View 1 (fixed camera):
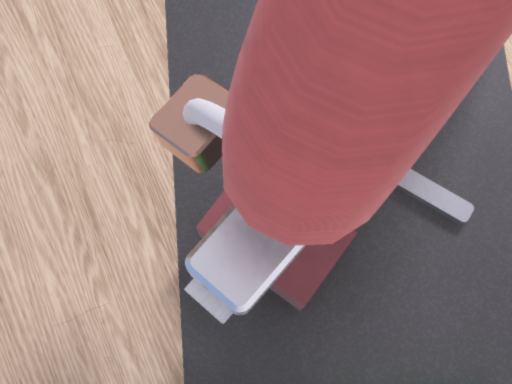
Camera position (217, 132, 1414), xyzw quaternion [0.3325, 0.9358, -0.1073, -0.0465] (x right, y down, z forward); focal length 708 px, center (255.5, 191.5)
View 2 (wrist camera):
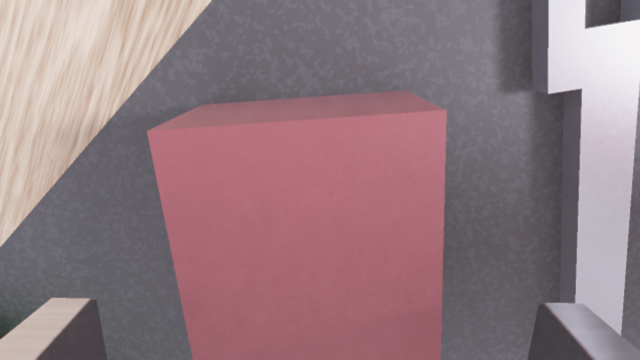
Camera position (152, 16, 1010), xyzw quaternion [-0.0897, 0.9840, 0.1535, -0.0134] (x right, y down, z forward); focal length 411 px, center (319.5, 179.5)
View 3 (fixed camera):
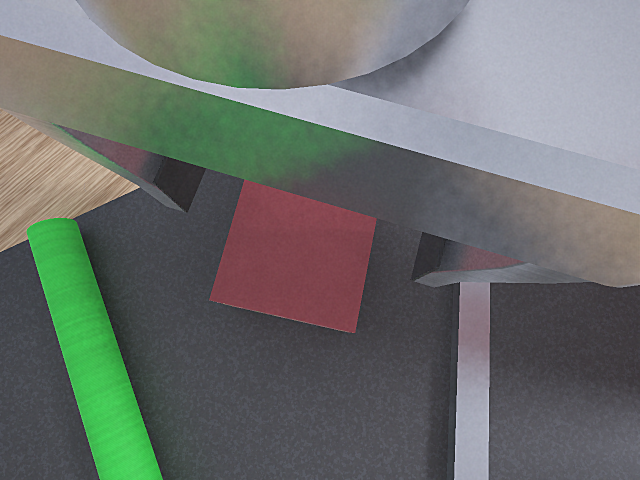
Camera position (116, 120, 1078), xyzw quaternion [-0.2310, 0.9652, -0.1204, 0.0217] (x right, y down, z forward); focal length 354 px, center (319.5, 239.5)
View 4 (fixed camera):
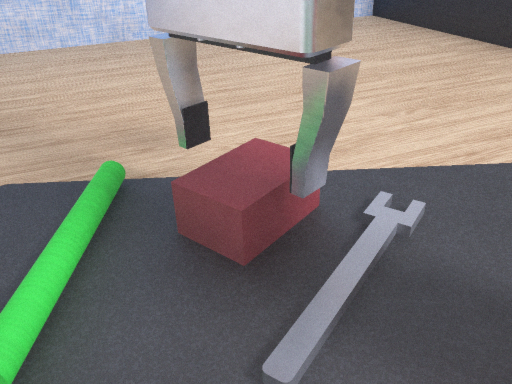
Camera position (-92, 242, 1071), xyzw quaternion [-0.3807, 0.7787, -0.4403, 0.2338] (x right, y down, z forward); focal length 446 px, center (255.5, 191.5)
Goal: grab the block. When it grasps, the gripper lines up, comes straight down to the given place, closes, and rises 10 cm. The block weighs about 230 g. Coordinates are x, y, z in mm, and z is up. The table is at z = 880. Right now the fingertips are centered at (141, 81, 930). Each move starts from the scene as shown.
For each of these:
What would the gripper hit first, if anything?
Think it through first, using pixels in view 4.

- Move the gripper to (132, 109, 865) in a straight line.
Path of the gripper's tip: (245, 163) to (225, 257)
Height above the table: 50 mm to -15 mm
After 55 mm, a finger hits the table at (271, 275).
Answer: The table

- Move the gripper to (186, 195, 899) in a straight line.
Path of the gripper's tip: (245, 163) to (73, 229)
Height above the table: 50 mm to 19 mm
After 31 mm, a finger hits the block at (243, 209).
Answer: The block
